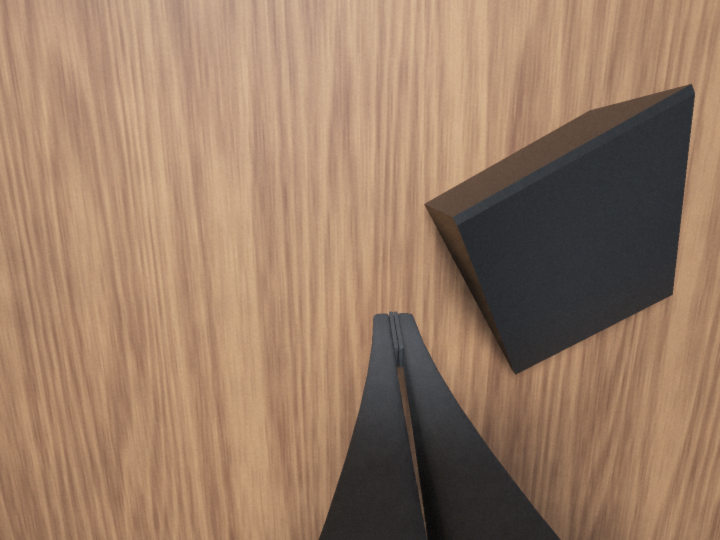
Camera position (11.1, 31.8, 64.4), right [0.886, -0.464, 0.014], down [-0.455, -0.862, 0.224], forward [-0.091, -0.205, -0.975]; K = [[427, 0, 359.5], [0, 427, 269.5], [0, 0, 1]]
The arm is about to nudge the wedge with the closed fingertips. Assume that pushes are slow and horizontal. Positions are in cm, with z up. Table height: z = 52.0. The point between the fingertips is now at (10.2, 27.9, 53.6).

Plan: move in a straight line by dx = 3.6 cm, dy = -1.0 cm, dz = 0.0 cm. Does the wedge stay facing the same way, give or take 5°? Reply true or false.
false
